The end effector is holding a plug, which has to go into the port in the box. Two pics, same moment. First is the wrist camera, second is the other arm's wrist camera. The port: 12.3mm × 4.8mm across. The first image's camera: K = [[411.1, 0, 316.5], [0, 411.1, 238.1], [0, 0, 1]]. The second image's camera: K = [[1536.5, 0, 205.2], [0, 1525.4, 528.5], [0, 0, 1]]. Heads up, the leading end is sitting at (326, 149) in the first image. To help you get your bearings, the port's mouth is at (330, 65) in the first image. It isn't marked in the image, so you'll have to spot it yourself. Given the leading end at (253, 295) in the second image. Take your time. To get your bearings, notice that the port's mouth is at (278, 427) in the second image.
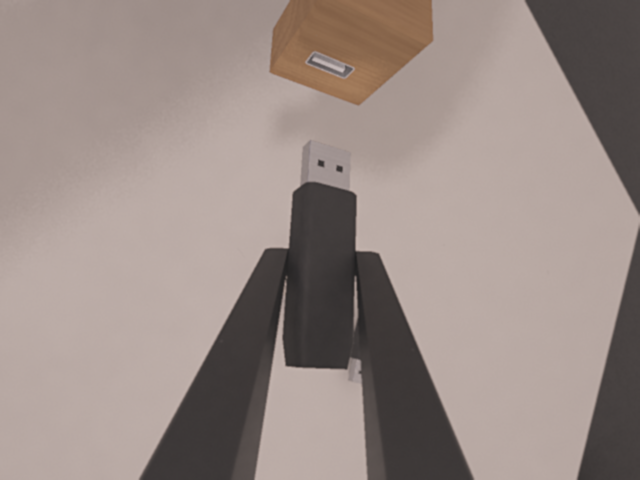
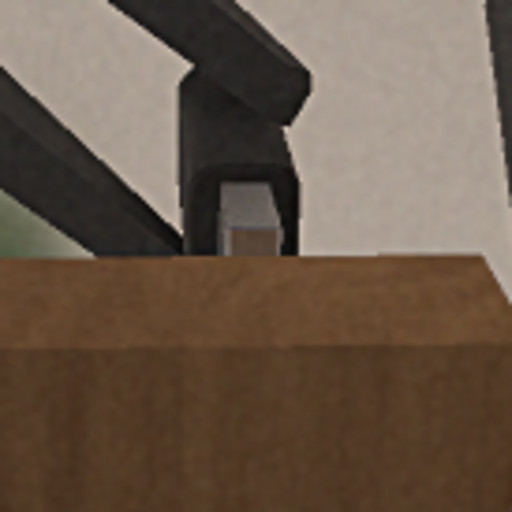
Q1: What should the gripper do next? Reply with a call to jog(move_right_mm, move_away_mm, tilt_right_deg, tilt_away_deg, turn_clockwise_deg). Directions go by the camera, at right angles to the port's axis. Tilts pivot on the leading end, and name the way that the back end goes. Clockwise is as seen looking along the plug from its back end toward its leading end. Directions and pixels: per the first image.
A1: jog(0.0, 0.0, 0, 0, 0)
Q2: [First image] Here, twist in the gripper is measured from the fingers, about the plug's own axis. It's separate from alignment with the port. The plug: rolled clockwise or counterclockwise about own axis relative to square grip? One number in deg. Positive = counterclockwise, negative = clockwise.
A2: -28.9
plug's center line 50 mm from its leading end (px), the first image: (317, 350)
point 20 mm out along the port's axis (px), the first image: (327, 130)
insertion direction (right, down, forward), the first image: [0.04, -0.96, 0.27]
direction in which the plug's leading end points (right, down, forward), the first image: [0.05, -0.96, 0.27]
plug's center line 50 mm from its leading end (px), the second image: (222, 130)
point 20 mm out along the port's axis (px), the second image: (258, 319)
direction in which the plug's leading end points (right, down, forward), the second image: [0.04, 0.50, -0.86]
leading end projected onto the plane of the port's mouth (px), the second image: (277, 427)
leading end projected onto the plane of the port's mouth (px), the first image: (330, 65)
